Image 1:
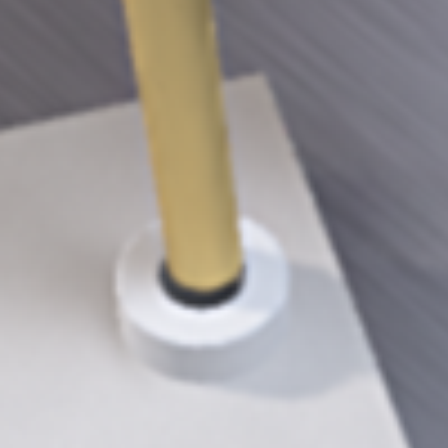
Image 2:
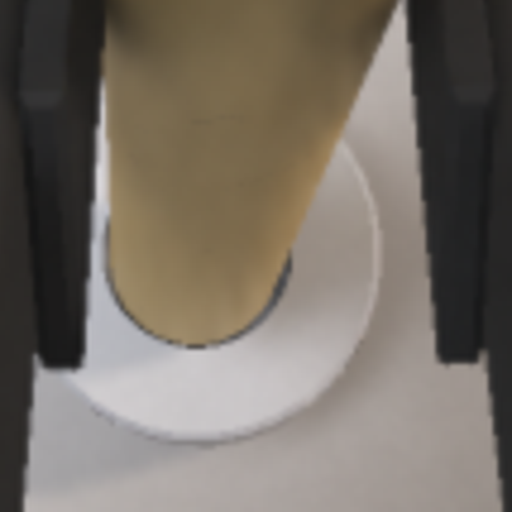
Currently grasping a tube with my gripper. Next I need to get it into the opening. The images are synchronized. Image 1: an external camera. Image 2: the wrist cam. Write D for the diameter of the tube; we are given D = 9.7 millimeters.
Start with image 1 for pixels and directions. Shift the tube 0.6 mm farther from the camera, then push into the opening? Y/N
No. That move goes the wrong way. Tilt the tube's upper end 3° right, pivoting on its bottom. Shift the tube 0.6 mm closer to the camera. Then guide it straight in.

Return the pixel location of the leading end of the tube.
(205, 257)

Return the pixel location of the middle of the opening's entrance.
(202, 275)

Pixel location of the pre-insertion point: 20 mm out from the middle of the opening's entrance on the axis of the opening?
(197, 173)

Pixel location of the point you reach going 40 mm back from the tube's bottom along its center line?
(174, 45)

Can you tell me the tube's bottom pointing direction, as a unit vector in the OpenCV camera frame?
[0.05, 0.57, 0.82]

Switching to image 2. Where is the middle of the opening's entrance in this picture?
(197, 250)

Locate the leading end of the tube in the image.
(194, 259)

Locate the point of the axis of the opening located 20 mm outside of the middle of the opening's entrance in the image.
(188, 209)

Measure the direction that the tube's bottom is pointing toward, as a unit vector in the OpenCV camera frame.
[-0.04, 0.32, 0.95]

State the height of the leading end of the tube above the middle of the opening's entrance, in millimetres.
2.7 mm

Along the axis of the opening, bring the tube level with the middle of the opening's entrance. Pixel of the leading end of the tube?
(195, 263)

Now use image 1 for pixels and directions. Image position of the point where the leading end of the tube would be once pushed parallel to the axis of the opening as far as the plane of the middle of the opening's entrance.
(206, 271)
